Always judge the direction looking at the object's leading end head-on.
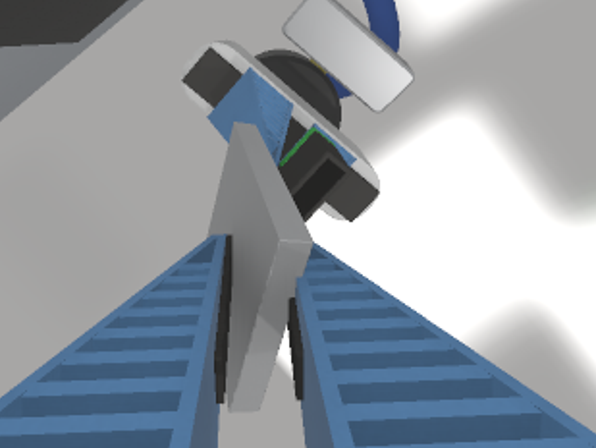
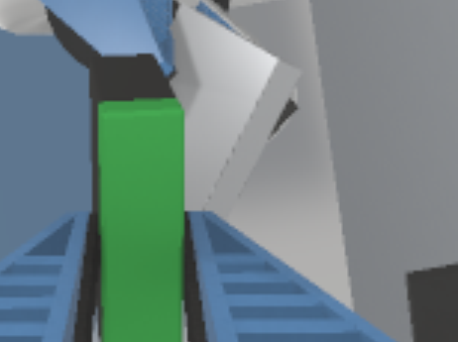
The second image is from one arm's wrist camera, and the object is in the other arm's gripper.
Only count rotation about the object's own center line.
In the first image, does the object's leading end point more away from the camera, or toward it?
Away
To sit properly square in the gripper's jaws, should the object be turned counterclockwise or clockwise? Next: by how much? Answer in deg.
Clockwise, 14.7°
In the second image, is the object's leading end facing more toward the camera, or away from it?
Toward
